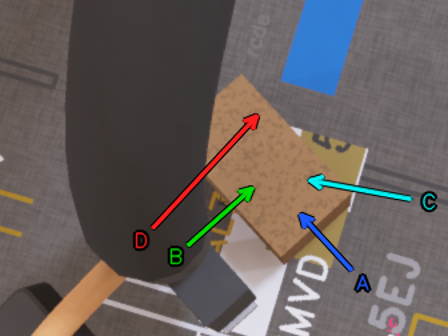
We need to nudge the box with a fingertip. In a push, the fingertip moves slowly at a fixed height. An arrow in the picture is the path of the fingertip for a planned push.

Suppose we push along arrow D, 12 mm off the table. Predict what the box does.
It slides, and turns clockwise by about 45° (seen from above).
